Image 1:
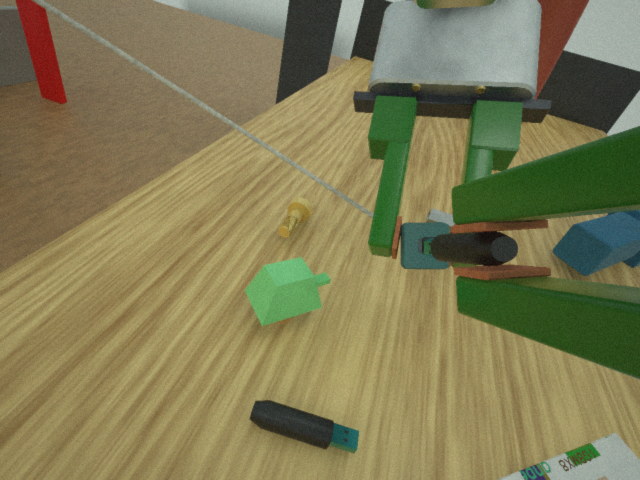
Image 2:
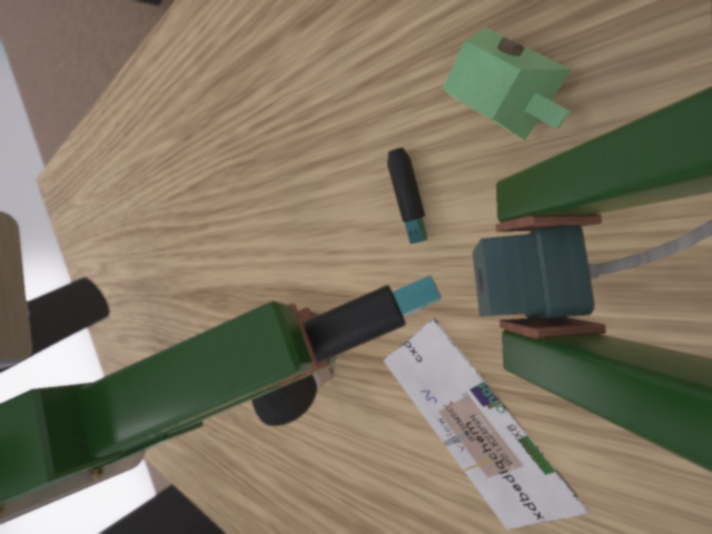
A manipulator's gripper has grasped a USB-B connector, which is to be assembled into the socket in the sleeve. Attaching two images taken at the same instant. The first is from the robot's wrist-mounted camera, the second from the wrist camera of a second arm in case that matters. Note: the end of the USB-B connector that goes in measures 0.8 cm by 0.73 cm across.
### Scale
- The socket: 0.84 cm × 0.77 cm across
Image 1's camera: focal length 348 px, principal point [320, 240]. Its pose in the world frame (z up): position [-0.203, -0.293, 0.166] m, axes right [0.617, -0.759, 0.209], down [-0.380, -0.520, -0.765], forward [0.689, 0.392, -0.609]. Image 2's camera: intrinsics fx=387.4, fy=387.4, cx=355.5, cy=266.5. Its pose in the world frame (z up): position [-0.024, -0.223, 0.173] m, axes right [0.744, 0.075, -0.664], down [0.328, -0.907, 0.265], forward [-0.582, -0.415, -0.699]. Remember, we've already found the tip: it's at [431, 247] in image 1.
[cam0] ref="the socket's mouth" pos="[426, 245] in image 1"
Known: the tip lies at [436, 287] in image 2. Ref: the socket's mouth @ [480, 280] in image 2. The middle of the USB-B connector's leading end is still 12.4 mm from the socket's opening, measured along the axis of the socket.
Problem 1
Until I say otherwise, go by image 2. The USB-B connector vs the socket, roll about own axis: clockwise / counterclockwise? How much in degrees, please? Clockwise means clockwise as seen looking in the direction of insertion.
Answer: counterclockwise, 3°

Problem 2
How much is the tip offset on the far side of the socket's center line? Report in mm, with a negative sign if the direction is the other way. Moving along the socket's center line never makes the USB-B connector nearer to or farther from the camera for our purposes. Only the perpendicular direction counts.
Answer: 0.6

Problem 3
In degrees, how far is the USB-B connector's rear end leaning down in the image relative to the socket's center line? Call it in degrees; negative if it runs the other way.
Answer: 19

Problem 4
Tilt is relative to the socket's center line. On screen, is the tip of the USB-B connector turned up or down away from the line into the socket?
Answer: up

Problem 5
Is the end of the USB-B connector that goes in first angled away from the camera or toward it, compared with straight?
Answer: away

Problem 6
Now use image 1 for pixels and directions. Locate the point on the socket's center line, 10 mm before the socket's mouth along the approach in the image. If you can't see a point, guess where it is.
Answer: [428, 245]

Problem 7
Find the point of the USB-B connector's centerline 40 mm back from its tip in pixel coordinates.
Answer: [487, 248]

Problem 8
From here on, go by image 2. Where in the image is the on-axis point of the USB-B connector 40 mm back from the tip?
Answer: [311, 341]

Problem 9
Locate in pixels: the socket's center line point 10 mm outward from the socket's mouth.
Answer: [444, 283]

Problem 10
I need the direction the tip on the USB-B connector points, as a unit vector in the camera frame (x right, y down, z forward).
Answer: [0.91, -0.41, -0.10]

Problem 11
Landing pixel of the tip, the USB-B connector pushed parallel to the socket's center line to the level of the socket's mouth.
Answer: [480, 284]

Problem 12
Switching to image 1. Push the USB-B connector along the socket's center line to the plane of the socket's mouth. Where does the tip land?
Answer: [428, 247]

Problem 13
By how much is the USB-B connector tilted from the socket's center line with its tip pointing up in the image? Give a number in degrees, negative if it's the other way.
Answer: 0

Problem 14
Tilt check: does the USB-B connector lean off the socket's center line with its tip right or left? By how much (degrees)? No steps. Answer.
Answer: left, 19°

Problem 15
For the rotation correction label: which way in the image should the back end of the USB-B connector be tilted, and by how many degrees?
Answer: Left, 19°
